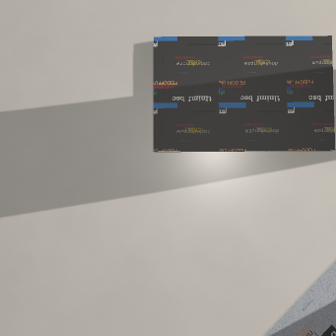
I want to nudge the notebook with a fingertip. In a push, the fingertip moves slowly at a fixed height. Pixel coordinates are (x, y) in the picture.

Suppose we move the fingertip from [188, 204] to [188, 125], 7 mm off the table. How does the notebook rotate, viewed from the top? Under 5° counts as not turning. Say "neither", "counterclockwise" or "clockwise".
clockwise
